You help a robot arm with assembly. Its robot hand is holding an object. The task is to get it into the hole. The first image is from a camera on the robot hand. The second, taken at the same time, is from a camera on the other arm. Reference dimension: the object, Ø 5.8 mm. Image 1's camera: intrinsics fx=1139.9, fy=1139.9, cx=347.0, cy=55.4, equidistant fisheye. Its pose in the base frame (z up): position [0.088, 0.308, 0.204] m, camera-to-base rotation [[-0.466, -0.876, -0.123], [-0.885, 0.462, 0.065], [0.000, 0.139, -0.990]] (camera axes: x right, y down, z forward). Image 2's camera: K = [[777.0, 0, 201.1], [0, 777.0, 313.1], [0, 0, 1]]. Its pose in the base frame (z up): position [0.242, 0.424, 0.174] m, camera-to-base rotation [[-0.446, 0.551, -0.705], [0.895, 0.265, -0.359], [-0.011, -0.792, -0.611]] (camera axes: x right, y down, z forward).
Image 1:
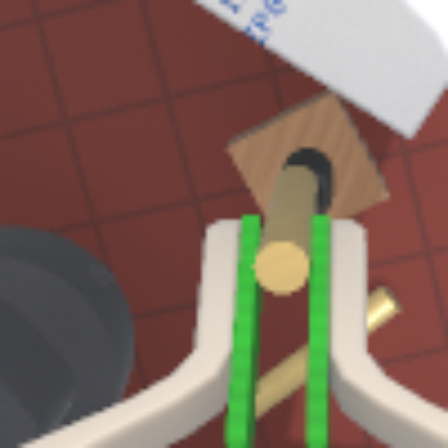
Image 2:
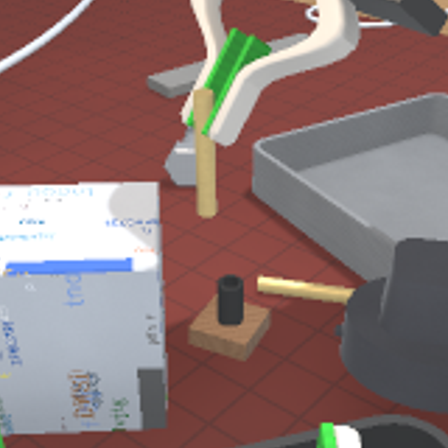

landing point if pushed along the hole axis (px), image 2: (207, 291)
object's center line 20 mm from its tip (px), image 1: (289, 222)
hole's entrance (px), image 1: (304, 195)
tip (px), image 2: (207, 212)
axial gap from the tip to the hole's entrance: 30.0 mm
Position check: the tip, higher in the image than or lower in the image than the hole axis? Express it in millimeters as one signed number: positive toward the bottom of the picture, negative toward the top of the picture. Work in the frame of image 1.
-9.5
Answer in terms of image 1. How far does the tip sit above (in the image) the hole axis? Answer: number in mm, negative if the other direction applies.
9.5
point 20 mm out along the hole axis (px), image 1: (300, 230)
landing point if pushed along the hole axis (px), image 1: (304, 139)
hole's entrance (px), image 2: (230, 281)
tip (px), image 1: (296, 185)
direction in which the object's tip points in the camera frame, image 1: [0.00, -0.11, 0.99]
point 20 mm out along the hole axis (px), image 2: (231, 230)
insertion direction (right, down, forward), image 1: [0.00, -0.14, 0.99]
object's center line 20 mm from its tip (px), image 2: (205, 152)
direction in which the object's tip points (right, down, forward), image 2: [0.03, 0.78, 0.62]
